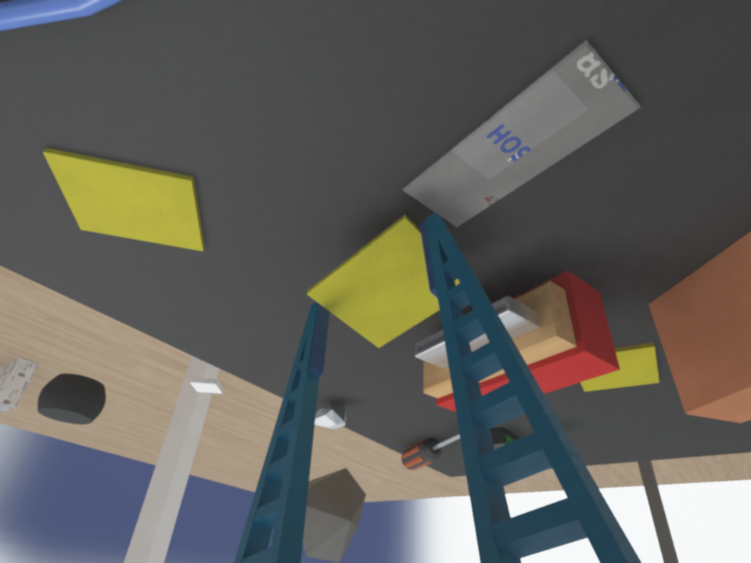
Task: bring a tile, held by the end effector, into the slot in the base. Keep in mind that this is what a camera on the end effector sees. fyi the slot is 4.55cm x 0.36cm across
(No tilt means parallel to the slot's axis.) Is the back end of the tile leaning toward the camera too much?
Yes

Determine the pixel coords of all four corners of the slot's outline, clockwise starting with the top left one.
[416, 344], [504, 299], [505, 308], [416, 352]

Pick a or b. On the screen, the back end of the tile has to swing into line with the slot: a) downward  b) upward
a

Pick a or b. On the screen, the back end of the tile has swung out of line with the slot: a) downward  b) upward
b

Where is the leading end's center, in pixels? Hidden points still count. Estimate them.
[424, 317]

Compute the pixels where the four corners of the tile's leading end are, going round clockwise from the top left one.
[378, 344], [474, 283], [475, 287], [379, 348]

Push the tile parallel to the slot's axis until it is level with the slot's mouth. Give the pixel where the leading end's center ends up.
[454, 331]

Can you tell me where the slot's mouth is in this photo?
[456, 328]

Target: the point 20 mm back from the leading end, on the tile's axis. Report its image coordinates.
[387, 286]

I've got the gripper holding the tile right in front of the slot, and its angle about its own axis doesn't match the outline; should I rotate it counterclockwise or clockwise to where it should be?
Rotate it 14° clockwise.

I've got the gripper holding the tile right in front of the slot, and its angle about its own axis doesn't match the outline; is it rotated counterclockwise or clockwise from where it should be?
It's rotated 14° counterclockwise from where it should be.

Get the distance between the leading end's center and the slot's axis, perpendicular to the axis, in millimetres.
1.7
